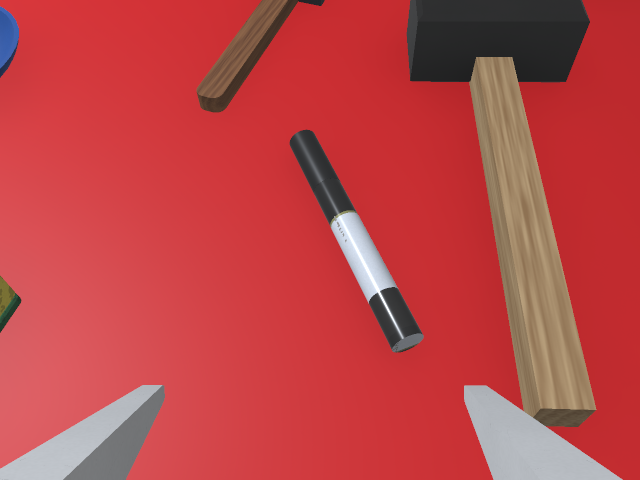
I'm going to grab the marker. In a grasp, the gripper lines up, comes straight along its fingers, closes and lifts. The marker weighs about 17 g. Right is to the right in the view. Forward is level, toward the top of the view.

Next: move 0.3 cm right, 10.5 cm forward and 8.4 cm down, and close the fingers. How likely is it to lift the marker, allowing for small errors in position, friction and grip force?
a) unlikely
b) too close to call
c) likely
c
